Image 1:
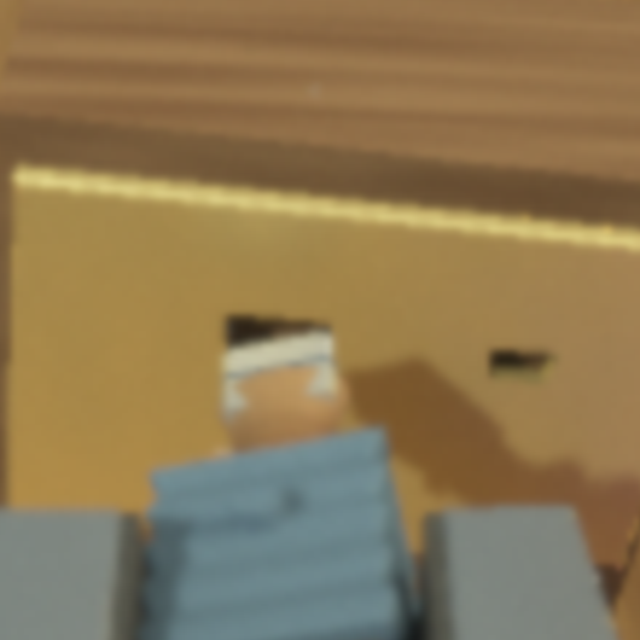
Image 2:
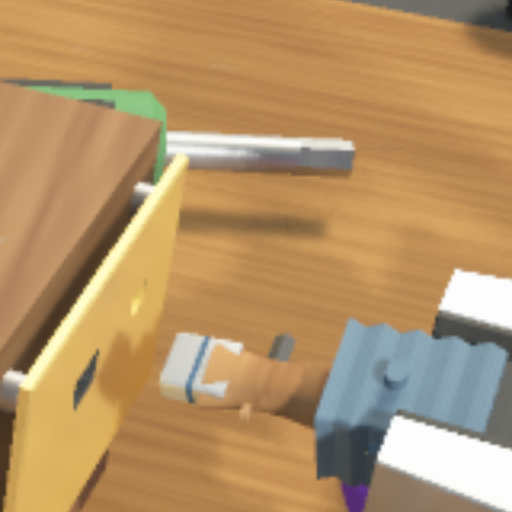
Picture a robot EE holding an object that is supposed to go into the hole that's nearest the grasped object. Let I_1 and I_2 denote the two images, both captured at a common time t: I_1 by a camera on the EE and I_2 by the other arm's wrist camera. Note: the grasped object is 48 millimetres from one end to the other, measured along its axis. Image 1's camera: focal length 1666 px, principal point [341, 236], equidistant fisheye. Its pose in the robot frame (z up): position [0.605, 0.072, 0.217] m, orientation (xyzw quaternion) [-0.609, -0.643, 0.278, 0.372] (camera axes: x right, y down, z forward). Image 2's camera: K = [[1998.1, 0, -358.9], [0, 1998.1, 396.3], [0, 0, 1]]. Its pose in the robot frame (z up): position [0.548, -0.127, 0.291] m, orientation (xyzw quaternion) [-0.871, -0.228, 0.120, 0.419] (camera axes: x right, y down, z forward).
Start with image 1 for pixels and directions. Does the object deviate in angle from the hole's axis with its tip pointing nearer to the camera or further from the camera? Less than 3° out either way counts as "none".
Further
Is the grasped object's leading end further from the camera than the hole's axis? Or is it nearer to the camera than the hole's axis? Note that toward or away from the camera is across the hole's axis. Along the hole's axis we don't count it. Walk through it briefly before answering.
Image 1: tip at [283, 365], hole at [275, 343]
Image 2: tip at [170, 366], hole at [85, 381]
Let g be the gap along the axis, d the offset away from image 1's camera, and s the offset to the right in image 1
s ≈ 0.7 mm
In image 1 it looks 1.7 mm out along the axis: 0.63 g + 0.78 d = 1.7
In image 2 it looks 9.5 mm out along the axis: 0.98 g + 0.14 d + 0.15 s = 9.5
Solving: g = 10.5 mm, d = -6.3 mm
=> Nearer
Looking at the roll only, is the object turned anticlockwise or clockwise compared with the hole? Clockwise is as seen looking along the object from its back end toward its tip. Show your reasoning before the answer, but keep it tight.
Across its tip, its midline runs from [231, 375] to [335, 355]
Matched to the hole, that would run from [230, 360] to [335, 370]
So it's rolled about 19° anticlockwise
=> Anticlockwise
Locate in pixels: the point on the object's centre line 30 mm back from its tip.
[286, 618]
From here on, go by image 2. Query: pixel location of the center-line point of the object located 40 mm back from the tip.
[501, 431]
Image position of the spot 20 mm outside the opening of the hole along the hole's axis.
[234, 427]
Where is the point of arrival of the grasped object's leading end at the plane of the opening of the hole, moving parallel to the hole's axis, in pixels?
[91, 343]
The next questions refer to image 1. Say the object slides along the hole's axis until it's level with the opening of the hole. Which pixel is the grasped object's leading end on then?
[284, 285]
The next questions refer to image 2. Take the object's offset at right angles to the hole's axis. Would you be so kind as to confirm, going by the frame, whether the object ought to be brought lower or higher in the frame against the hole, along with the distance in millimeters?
Lower, 5.0 mm
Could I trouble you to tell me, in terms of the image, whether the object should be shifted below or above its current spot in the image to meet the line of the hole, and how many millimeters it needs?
Below, 5.0 mm
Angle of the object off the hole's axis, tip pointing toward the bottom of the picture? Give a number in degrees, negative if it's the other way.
5
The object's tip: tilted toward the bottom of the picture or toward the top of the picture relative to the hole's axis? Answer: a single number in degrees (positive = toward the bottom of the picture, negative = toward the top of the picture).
5
